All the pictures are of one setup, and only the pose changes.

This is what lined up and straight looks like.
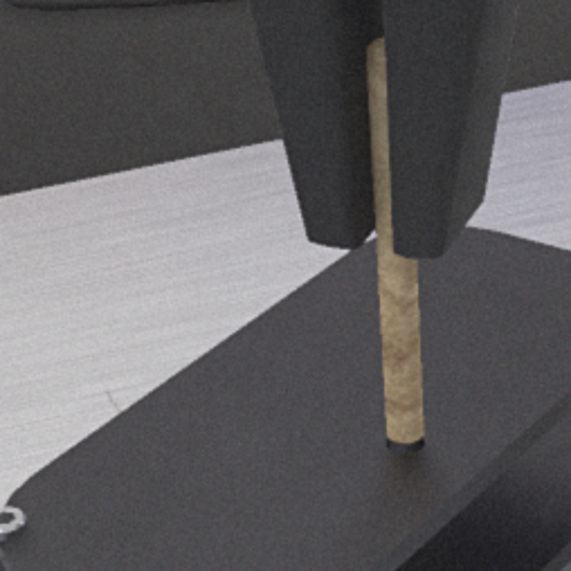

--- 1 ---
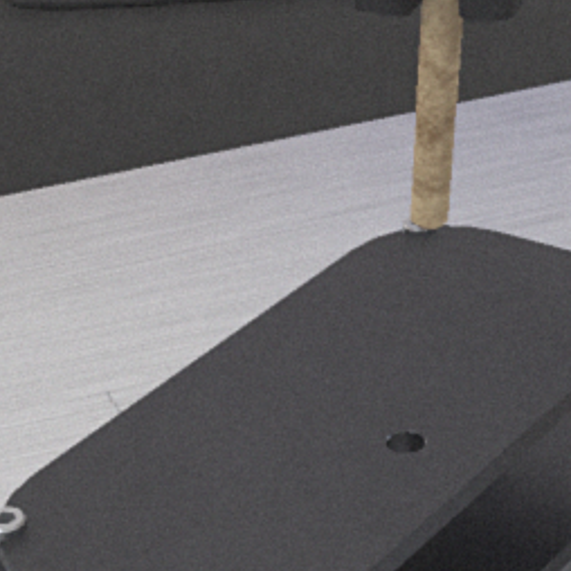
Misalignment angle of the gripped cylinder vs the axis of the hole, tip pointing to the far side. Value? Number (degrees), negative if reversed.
+3.7
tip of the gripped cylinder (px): [428, 222]
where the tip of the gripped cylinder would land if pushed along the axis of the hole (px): [435, 408]
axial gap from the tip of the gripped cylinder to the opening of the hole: 27.2 mm

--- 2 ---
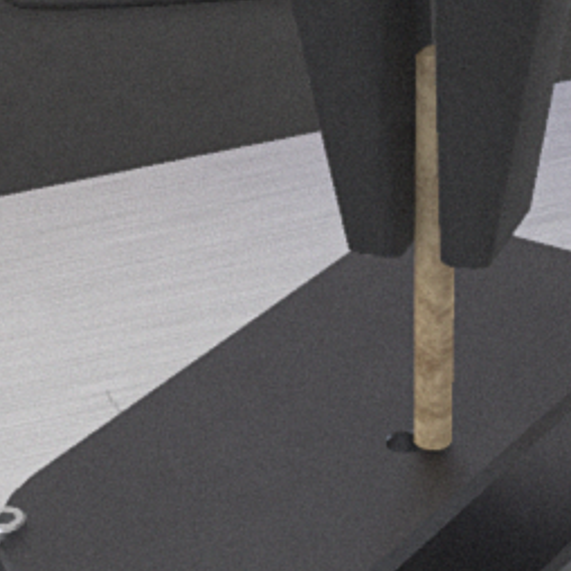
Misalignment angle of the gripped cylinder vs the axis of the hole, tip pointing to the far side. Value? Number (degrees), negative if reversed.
+1.2
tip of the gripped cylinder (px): [432, 443]
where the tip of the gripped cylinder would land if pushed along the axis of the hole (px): [432, 445]
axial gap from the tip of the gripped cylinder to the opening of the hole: 0.2 mm

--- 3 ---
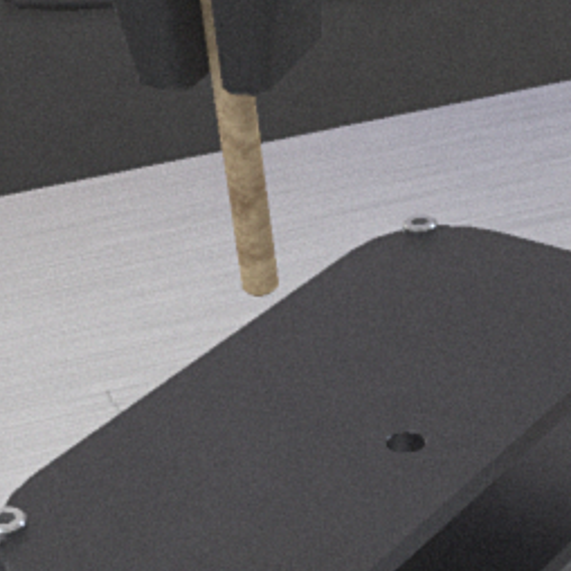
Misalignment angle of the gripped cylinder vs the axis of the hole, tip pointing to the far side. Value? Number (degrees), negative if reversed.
+1.1
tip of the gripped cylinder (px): [261, 289]
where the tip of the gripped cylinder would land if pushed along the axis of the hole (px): [274, 428]
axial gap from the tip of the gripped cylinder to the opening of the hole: 20.7 mm

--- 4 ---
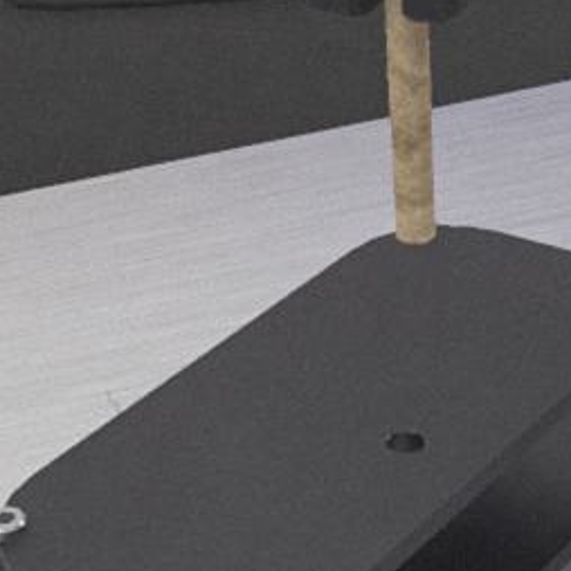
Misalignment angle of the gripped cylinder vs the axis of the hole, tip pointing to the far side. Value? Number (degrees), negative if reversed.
0.0
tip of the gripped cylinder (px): [415, 239]
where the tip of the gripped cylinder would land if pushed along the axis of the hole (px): [424, 444]
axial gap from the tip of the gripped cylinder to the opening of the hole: 29.4 mm

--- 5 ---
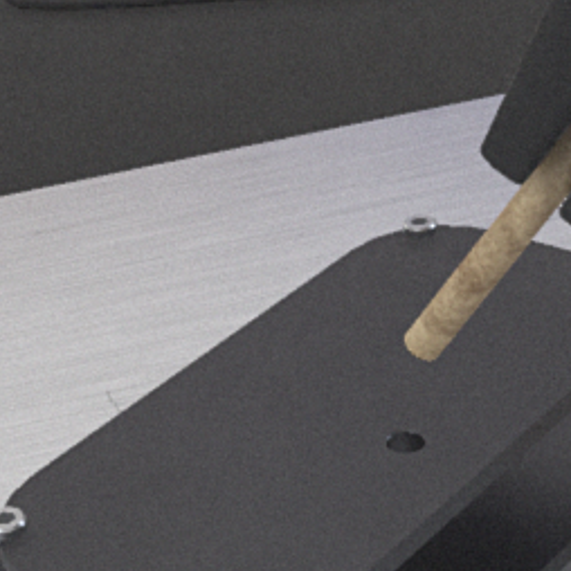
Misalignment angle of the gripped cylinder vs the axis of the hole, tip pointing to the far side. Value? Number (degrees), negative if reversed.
+13.0
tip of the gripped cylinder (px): [418, 349]
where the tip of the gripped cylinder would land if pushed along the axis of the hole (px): [423, 458]
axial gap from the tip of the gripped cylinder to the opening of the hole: 16.0 mm

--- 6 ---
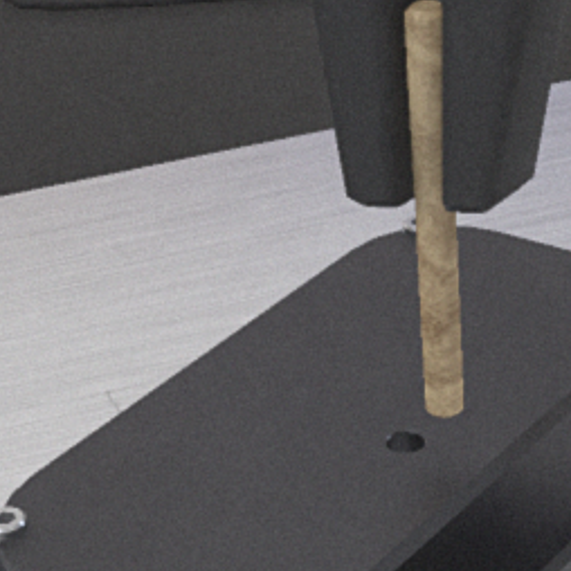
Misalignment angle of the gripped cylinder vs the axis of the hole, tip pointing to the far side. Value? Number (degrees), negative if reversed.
+0.9
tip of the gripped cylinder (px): [444, 410]
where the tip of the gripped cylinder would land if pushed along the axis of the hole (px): [446, 448]
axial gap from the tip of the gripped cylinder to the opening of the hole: 5.7 mm

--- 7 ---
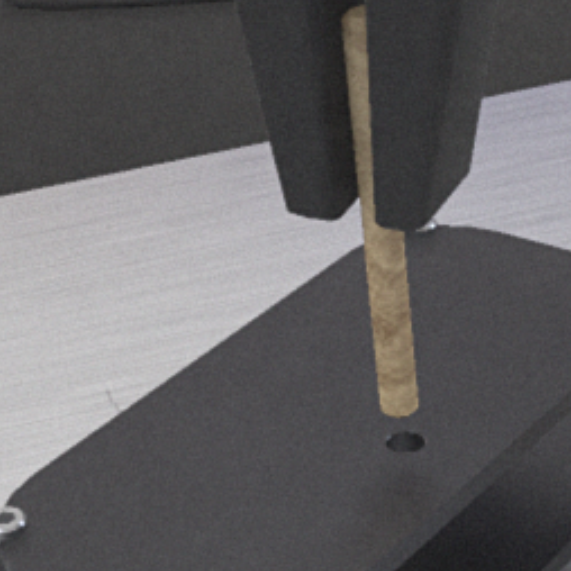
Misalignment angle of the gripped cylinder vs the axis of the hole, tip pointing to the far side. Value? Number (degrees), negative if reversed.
+1.6
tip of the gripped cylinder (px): [399, 410]
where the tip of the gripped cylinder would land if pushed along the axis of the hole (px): [401, 447]
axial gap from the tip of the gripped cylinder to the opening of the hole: 5.6 mm
